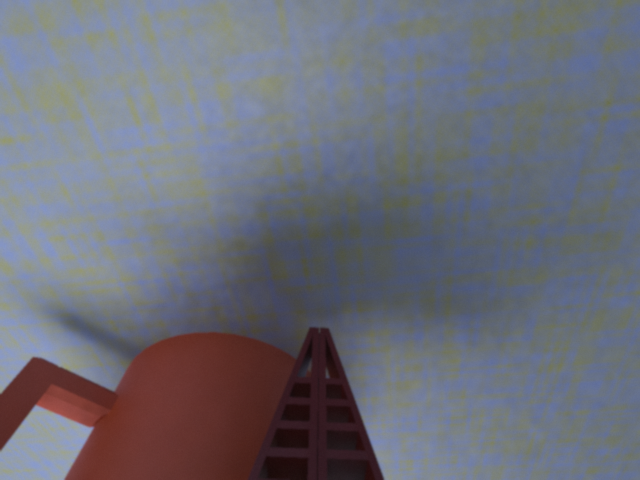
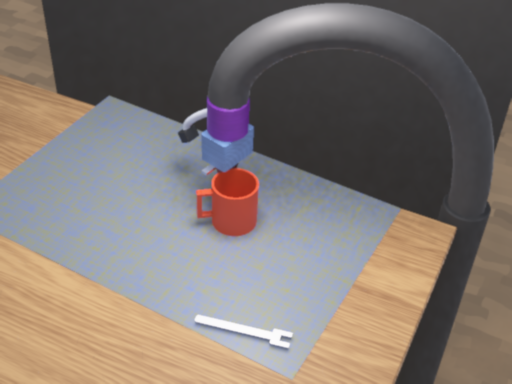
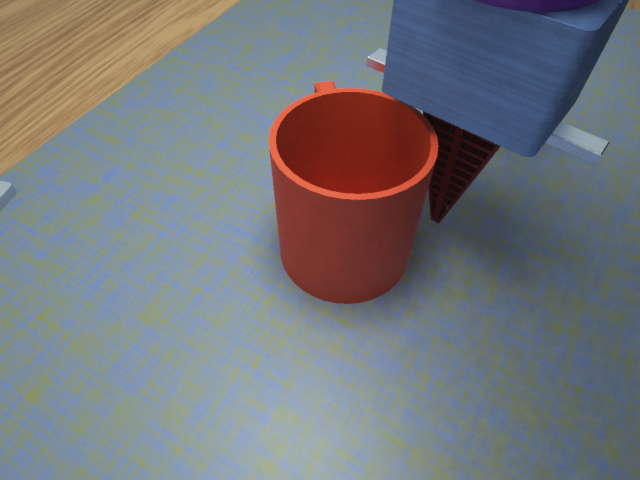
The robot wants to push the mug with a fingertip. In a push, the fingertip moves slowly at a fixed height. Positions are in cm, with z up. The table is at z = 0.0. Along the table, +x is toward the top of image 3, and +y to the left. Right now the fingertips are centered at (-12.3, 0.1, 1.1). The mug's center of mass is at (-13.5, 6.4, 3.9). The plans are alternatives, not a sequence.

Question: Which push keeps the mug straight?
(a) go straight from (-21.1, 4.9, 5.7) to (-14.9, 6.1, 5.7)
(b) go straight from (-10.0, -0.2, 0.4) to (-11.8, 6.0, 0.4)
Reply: (a)

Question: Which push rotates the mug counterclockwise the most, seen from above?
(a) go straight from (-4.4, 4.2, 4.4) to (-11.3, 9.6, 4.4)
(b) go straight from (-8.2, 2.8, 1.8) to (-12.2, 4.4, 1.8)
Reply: (a)

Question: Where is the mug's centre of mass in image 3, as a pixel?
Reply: (345, 201)

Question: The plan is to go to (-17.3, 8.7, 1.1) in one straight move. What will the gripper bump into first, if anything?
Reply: The mug

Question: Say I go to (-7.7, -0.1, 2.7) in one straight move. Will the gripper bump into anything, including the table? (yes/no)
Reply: no
